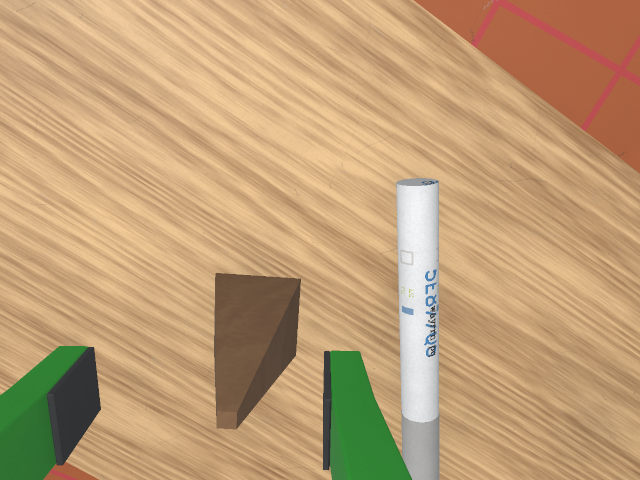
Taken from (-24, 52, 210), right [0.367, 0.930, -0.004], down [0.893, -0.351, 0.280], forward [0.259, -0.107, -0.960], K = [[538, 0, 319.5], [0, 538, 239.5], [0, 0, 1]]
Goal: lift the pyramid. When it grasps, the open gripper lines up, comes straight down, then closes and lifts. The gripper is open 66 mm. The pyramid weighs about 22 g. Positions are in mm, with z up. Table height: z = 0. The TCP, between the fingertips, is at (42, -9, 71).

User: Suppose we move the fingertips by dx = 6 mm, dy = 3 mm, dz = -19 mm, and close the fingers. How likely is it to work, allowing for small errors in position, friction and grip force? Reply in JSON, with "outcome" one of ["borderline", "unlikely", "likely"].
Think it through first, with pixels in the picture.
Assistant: Open fingertips: (137, 360) and (338, 364)
Their height above the table: 52 mm
Way in: clear.
The fingers overlap it by 22 mm from their tips.
Width at the pads: 14 mm
Once gripped, the pads press on it about 10° from head-on.
Weight: about 22 g
Center of mass: (249, 338), 2 mm horizontally from the middle of where it's gripped
The pads can hold that.
Answer: {"outcome": "likely"}
